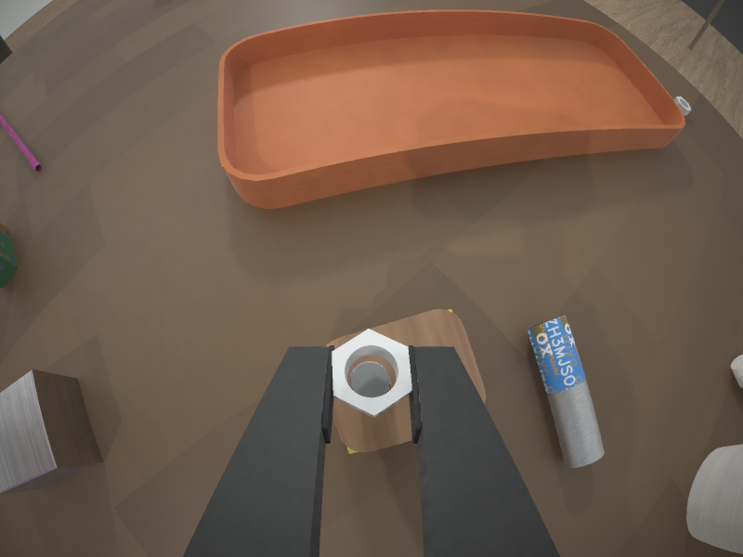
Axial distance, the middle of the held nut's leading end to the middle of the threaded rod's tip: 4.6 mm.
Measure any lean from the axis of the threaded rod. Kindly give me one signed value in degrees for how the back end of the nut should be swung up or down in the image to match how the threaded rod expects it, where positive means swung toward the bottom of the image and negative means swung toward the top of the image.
+7.6°
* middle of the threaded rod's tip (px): (369, 380)
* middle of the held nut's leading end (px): (371, 378)
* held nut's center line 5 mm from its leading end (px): (371, 373)
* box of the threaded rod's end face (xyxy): [350, 361, 389, 399]
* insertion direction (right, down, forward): [0.07, 0.31, 0.95]
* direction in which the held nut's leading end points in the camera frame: [0.00, 0.43, 0.90]
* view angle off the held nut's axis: 9.8°
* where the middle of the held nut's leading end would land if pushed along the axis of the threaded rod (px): (373, 379)
